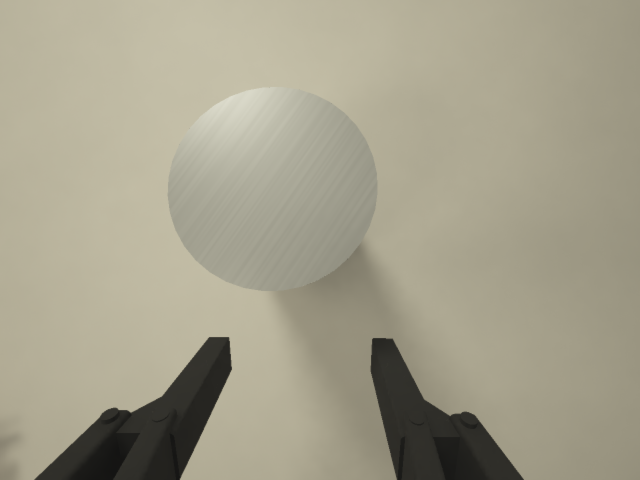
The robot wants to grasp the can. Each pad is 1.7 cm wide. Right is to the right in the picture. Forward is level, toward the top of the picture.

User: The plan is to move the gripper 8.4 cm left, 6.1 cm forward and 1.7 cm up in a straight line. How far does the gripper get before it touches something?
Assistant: About 4.2 cm
